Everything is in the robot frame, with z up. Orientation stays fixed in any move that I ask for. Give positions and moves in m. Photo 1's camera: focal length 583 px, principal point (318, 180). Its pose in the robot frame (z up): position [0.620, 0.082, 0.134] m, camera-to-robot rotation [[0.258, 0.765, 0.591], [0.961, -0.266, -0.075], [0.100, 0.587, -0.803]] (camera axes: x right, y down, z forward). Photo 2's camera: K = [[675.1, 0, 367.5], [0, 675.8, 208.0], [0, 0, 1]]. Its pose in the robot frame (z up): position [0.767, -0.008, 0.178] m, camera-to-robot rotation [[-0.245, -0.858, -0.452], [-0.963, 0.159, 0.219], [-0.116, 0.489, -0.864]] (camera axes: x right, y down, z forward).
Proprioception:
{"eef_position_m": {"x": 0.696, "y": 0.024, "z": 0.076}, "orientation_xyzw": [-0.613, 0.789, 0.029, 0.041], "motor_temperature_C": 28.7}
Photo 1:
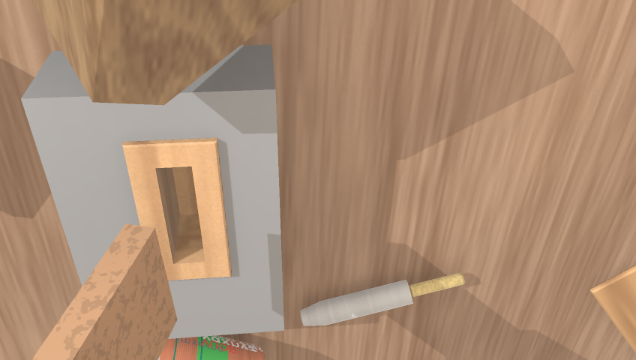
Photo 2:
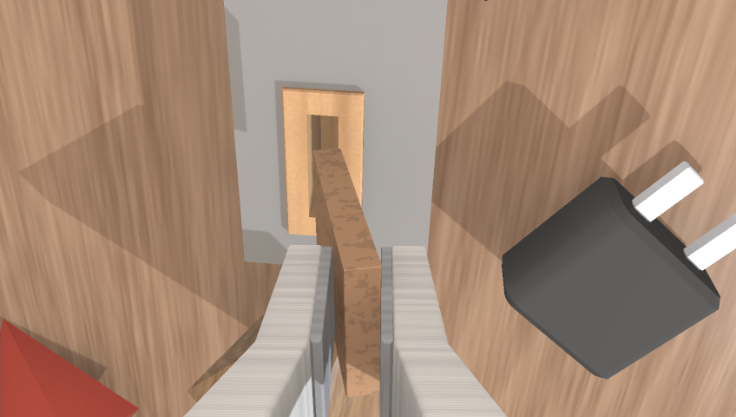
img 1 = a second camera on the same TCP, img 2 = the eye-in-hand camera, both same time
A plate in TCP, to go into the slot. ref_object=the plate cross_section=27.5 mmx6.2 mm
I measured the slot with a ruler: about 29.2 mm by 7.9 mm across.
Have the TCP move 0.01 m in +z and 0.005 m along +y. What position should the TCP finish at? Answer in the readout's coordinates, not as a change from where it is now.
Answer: {"x": 0.696, "y": 0.029, "z": 0.086}

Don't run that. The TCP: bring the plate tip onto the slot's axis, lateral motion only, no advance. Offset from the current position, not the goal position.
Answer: {"x": 0.001, "y": 0.004, "z": 0.000}
